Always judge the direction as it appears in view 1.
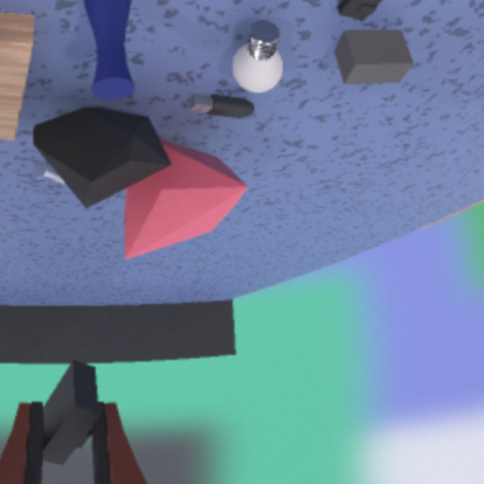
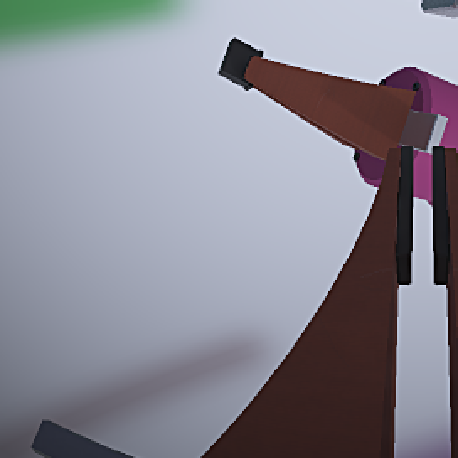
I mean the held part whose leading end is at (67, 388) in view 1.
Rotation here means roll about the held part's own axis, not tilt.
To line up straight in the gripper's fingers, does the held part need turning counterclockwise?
yes
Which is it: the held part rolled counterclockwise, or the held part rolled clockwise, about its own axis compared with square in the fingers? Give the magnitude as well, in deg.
clockwise, 24.4°
